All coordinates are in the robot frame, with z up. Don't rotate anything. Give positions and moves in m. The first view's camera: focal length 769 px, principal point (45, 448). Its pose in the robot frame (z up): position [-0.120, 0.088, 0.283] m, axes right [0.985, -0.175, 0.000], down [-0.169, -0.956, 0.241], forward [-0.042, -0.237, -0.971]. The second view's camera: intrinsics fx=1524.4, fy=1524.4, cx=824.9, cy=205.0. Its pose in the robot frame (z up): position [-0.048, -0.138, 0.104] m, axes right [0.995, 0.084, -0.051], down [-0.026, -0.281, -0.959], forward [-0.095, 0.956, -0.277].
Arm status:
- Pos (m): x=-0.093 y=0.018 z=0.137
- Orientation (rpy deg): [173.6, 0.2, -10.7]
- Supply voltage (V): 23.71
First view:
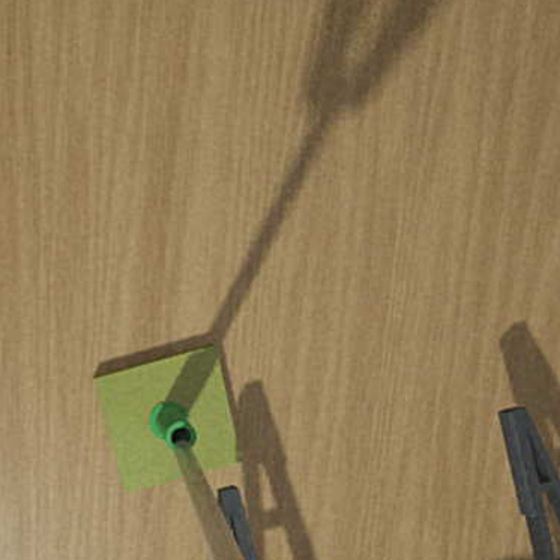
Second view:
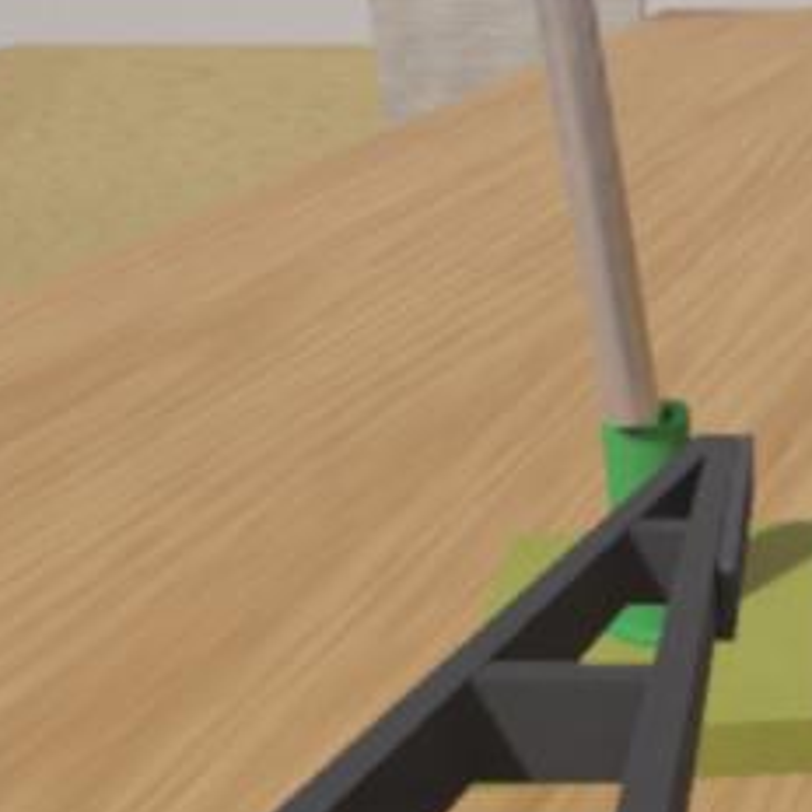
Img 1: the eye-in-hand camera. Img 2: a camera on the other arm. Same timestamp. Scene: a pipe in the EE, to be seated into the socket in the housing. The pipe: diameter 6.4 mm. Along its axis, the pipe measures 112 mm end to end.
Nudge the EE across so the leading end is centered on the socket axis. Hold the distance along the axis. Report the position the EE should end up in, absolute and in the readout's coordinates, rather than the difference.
x=-0.093 y=0.022 z=0.137
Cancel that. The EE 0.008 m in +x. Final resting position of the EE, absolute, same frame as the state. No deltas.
x=-0.085 y=0.018 z=0.137
